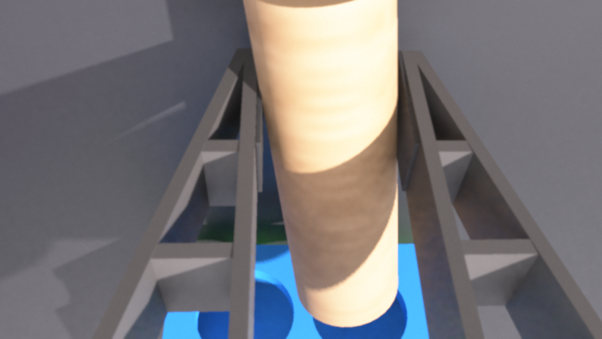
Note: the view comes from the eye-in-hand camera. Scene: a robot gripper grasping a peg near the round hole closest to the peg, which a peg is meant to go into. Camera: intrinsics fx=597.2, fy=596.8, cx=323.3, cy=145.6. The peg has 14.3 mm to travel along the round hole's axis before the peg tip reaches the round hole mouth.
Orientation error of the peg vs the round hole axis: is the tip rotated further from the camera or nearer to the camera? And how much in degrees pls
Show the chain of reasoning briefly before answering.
Tip at x=346, y=282
50 mm back along its center line: x=333, y=142
If it were straight, that would be at x=370, y=168
The difference has a component of 19.6 px further from the camera
At about 3.57 px/mm, that's 19.6 / 3.57 = 5.5 mm
Its tail end leans asin(5.5 / 50) = 6° that way, so its tip points nearer to the camera
Answer: nearer, 6 degrees
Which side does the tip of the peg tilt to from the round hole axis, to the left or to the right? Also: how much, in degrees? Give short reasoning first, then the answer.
Tip at x=346, y=282
50 mm back along its center line: x=333, y=142
If it were straight, that would be at x=370, y=168
The difference has a component of 43.1 px to the left
At about 4.68 px/mm, that's 43.1 / 4.68 = 9.2 mm
Its tail end leans asin(9.2 / 50) = 11° that way, so its tip points to the right
Answer: right, 11 degrees
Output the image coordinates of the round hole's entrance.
x=359, y=311
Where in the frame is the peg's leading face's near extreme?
x=334, y=325
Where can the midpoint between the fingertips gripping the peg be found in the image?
x=328, y=75
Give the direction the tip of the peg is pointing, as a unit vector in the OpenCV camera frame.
[0.08, 0.76, 0.65]
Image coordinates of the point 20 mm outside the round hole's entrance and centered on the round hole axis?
x=368, y=277
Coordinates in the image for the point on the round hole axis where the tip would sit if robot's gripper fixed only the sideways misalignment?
x=365, y=288
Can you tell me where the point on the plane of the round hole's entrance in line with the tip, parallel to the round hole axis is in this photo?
x=341, y=305
